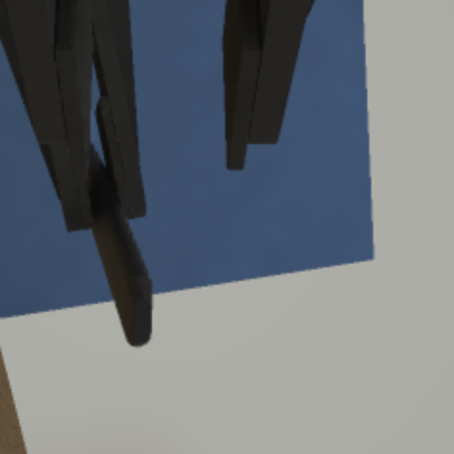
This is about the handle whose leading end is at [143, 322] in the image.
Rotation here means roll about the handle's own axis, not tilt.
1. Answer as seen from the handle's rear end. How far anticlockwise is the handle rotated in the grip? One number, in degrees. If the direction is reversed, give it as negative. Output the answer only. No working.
10

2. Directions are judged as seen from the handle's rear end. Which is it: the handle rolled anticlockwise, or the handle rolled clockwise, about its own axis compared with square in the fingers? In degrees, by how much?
Anticlockwise, 10°
